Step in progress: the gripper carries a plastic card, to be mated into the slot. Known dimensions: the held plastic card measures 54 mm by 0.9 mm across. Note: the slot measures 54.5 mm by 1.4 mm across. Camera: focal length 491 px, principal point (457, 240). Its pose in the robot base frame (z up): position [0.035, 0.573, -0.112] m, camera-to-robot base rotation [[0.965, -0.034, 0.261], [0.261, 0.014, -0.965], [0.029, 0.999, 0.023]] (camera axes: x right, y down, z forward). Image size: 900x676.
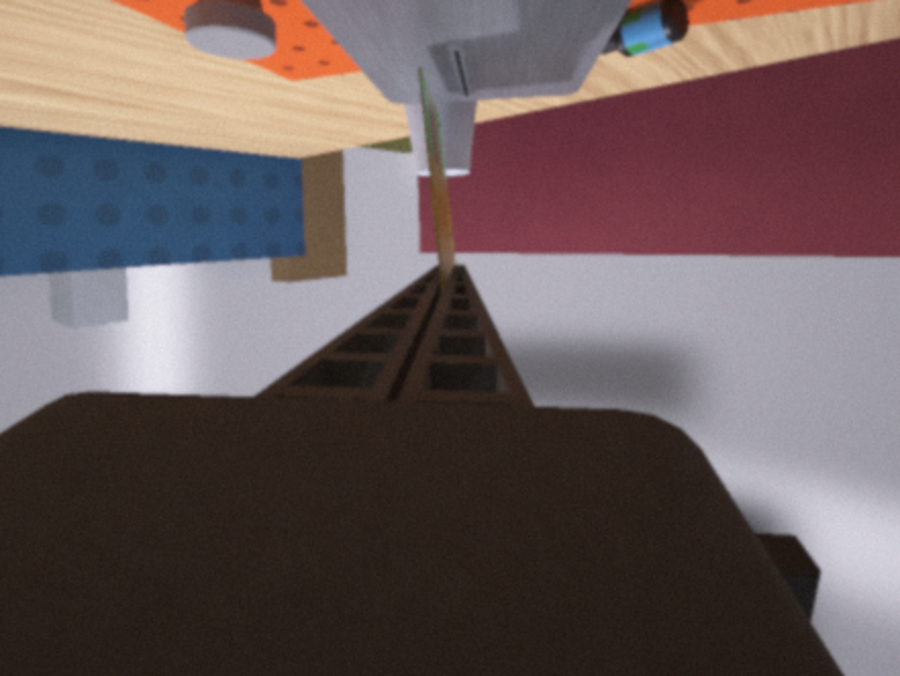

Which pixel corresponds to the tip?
(430, 96)
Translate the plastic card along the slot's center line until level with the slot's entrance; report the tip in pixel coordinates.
(430, 78)
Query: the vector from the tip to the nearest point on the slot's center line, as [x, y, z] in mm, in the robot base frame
[11.5, 3.3, 0.0]
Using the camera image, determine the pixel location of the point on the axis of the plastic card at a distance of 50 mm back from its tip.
(444, 230)
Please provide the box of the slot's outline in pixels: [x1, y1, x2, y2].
[454, 52, 468, 96]
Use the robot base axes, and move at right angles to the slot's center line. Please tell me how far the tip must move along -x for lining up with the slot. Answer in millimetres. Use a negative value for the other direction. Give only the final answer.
-11.5
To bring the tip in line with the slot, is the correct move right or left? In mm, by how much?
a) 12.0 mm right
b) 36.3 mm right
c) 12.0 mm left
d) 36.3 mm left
a
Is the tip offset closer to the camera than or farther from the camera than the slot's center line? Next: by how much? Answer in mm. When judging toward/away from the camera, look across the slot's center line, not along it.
Can't tell exactly from this view: probably between 2.0 mm closer and 9.0 mm farther. A closer look or another angle would help.
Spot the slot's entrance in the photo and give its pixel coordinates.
(462, 77)
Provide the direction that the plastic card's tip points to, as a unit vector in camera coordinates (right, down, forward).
[-0.11, -0.99, 0.06]
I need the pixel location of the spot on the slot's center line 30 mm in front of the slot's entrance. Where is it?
(464, 159)
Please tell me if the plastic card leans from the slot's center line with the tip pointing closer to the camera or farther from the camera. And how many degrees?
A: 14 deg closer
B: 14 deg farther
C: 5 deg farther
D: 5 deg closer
C
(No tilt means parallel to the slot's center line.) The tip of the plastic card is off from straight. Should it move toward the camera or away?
toward
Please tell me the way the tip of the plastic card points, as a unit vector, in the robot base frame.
[-0.05, -0.10, -0.99]
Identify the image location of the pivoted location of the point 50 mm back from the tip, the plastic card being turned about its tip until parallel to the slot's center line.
(434, 231)
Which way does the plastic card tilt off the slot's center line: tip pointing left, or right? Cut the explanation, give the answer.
Left
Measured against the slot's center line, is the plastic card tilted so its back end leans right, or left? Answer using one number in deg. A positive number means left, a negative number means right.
-4
